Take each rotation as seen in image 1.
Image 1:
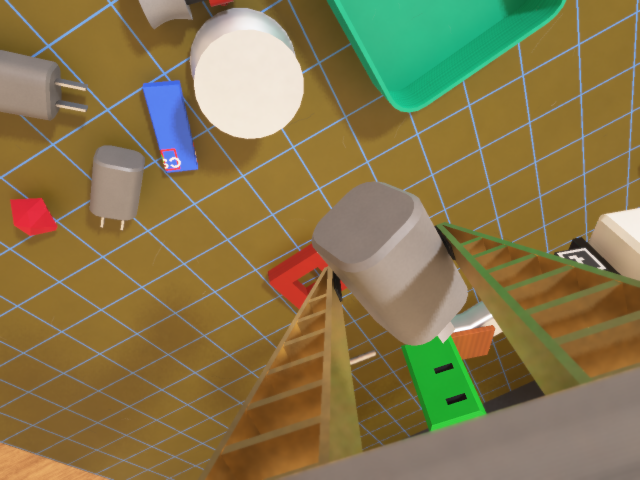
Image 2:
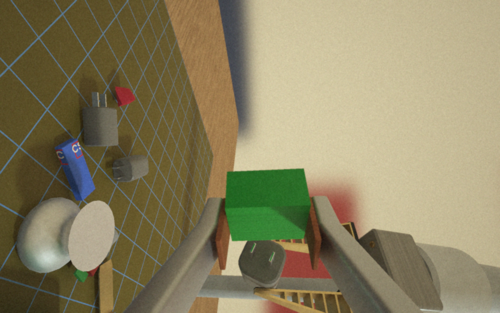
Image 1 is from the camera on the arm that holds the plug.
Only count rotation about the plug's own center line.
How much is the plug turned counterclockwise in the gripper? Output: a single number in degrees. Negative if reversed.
27
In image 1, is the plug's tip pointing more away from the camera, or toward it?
away
